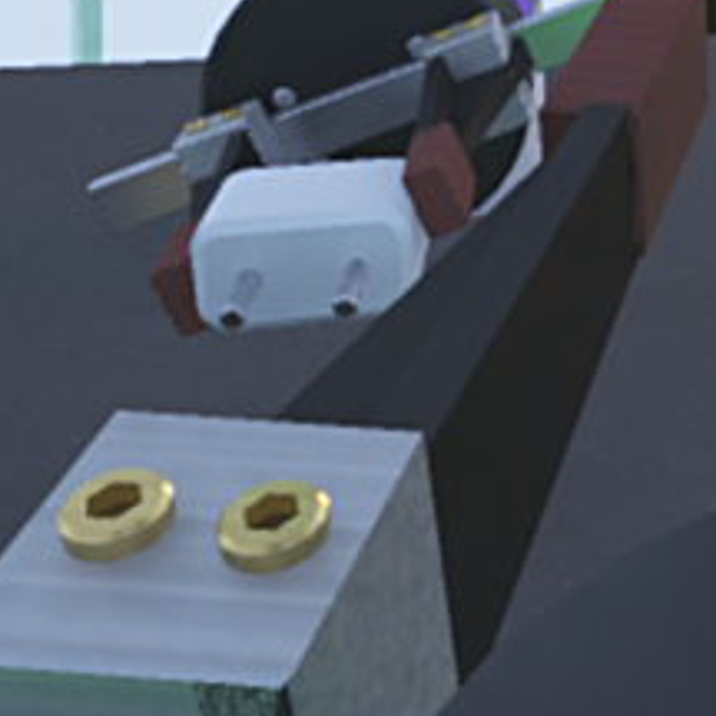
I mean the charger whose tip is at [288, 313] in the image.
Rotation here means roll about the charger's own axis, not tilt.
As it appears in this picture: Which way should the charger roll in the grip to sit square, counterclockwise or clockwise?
counterclockwise
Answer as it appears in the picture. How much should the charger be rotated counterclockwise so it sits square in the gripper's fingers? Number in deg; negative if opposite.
+18
